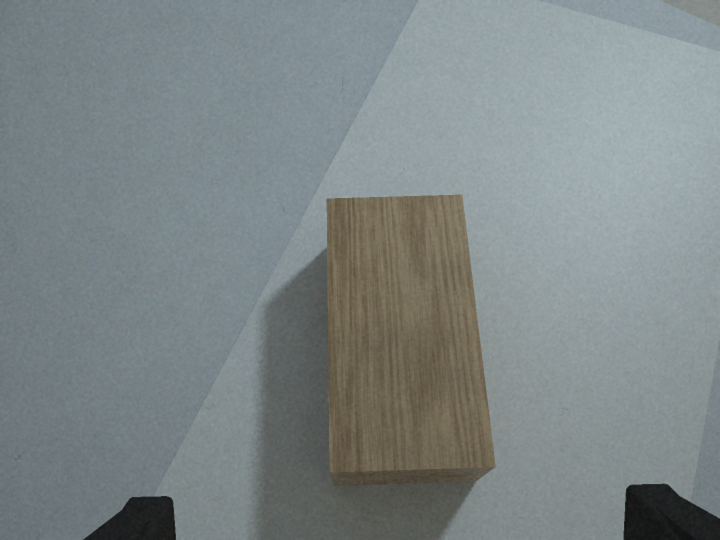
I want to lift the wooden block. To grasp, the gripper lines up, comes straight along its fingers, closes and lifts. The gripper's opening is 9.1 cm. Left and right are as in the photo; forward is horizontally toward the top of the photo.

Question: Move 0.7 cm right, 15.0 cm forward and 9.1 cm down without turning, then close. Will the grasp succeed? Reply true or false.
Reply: false
